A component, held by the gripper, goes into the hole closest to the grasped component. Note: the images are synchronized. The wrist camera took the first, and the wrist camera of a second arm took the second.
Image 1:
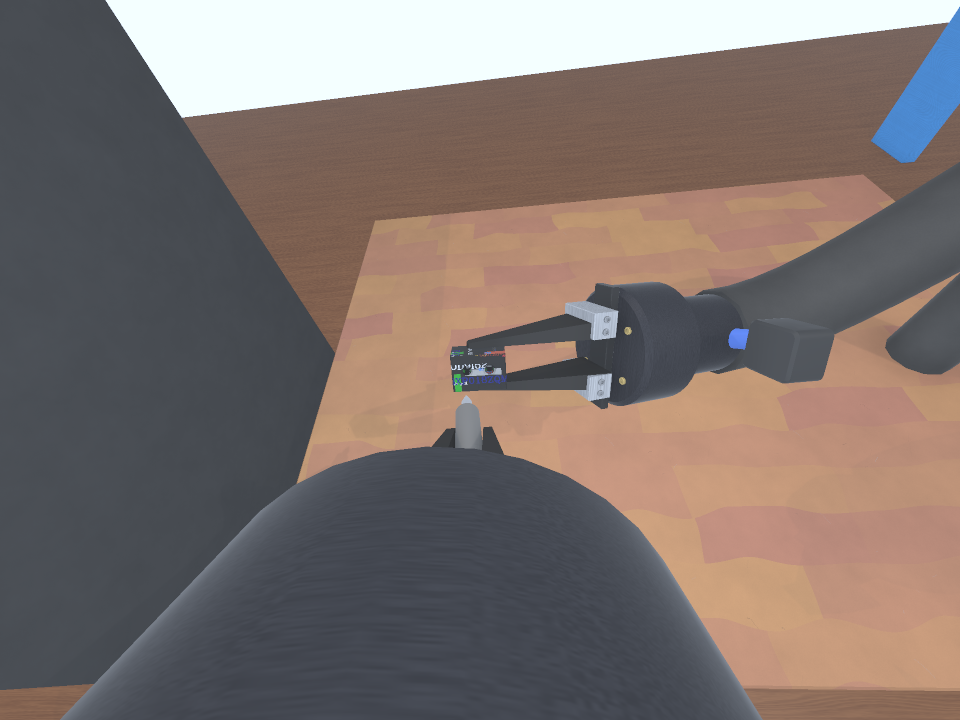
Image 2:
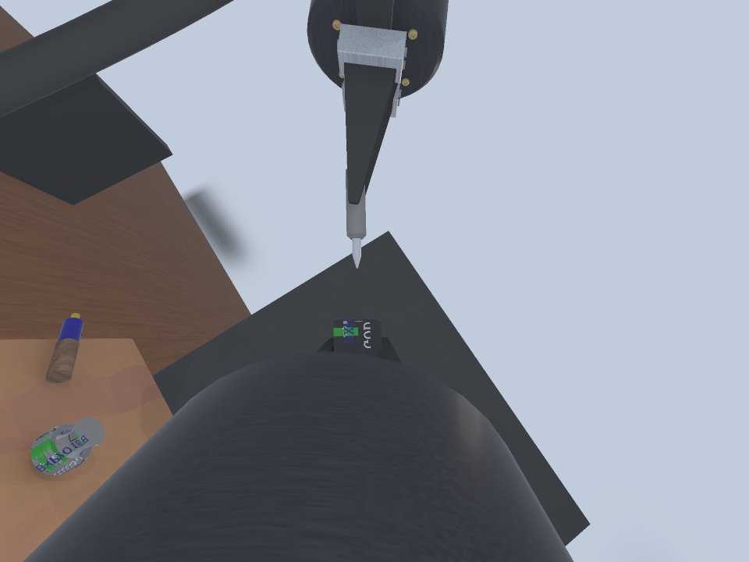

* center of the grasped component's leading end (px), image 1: [466, 395]
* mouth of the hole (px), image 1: [466, 371]
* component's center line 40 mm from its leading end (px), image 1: [468, 437]
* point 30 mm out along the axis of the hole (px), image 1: [464, 393]
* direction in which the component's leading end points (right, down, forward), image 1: [-0.06, -0.35, 0.94]
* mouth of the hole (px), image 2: [361, 319]
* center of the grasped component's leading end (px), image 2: [357, 268]
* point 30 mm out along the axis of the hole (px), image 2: [360, 266]
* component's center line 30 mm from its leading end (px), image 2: [356, 216]
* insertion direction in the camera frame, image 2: [0.02, 0.99, -0.13]
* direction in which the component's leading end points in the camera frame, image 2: [0.02, 1.00, -0.07]
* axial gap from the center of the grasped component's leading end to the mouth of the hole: 0.0290 m
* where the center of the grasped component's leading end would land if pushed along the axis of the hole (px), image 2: [358, 319]
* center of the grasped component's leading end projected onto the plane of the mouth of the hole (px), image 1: [468, 374]
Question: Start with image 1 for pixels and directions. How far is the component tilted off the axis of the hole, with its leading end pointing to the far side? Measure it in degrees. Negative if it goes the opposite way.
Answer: 1
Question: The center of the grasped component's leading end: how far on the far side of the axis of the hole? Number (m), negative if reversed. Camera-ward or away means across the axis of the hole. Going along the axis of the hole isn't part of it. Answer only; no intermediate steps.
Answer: 0.0015
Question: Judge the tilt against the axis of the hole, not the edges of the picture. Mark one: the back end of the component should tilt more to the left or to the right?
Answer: left
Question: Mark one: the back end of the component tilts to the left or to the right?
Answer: right
